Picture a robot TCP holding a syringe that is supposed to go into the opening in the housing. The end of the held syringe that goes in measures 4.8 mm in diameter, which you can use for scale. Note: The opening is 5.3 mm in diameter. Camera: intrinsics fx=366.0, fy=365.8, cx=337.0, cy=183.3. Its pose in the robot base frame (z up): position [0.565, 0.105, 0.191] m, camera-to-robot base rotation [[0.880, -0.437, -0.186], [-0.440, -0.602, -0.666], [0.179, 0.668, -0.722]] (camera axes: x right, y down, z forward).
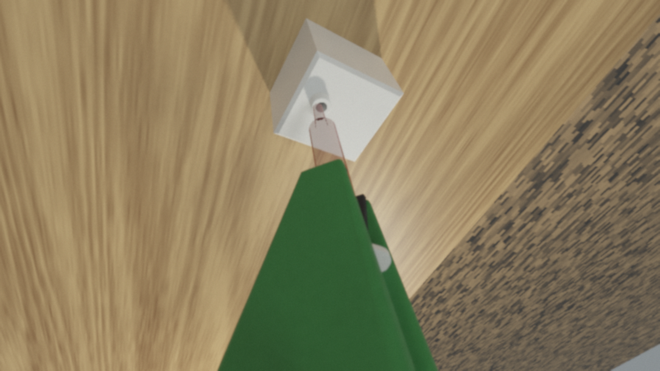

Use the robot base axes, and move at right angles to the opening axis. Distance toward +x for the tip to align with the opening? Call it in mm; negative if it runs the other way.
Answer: -0.3
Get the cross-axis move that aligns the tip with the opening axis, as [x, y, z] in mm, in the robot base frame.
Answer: [-0.3, -7.6, 0.0]
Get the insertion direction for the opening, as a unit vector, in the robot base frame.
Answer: [0.00, 0.00, -1.00]
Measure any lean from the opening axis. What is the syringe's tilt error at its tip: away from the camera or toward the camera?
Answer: The tip is off by 3.7° away from the camera.
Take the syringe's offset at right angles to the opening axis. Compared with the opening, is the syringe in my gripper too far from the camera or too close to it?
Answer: It's too close to the camera.
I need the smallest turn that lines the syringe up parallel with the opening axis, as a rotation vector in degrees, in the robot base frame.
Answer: [4, 0, 0]
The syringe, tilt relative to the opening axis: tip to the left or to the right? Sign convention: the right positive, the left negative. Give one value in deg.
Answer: +1.0
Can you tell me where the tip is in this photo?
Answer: [317, 107]
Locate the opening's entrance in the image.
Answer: [321, 107]
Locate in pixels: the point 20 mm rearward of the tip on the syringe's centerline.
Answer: [323, 132]
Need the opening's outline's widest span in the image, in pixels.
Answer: 12 px
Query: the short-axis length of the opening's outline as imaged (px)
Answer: 10 px
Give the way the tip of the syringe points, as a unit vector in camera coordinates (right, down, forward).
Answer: [-0.15, -0.63, 0.76]
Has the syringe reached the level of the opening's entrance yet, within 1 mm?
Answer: no
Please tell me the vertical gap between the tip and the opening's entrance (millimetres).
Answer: 11.3 mm
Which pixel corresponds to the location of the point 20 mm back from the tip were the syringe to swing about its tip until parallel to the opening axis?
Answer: [324, 135]
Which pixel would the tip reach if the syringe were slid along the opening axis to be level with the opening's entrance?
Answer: [313, 94]
